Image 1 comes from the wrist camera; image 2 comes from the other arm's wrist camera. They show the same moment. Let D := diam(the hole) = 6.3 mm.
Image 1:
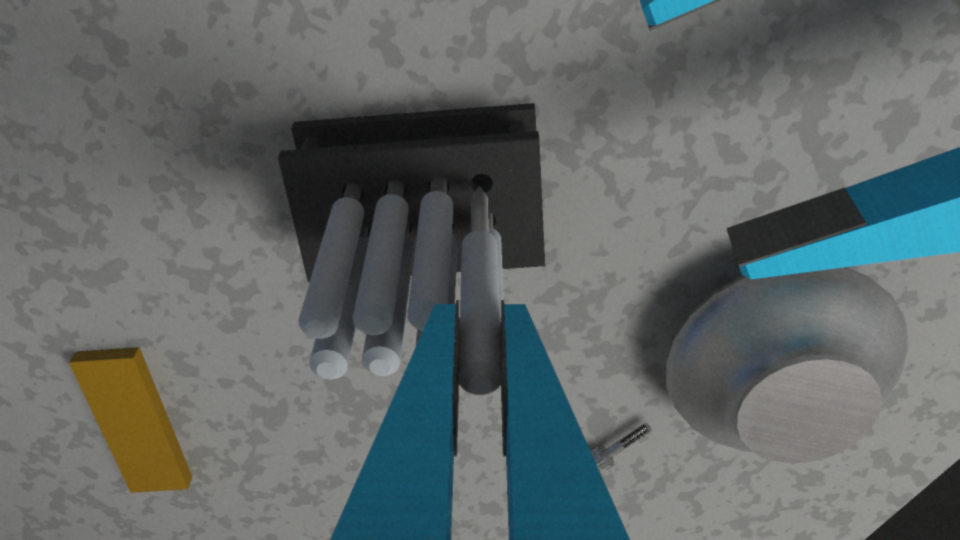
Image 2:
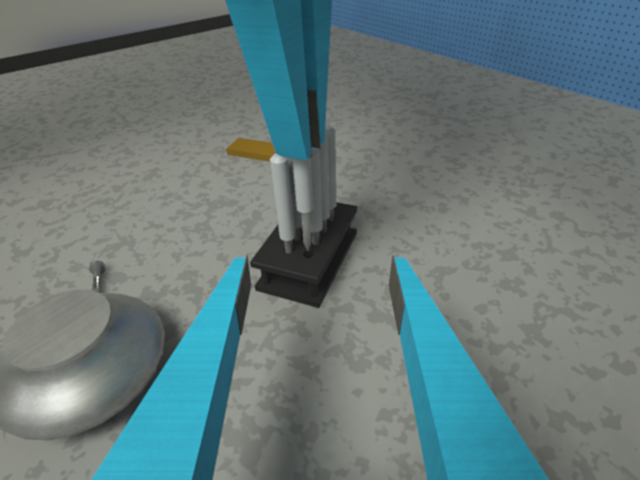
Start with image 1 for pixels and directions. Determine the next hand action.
Move the gripped item 0.6 mm right. Then slide it straight in.
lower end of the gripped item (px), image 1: [479, 187]
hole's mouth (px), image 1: [481, 183]
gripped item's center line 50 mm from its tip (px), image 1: [479, 291]
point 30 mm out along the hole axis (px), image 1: [481, 240]
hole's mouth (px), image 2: [308, 254]
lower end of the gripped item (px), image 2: [308, 250]
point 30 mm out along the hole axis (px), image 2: [305, 212]
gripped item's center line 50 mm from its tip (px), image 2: [302, 176]
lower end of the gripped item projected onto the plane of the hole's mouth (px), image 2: [308, 253]
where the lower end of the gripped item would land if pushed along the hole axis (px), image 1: [479, 184]
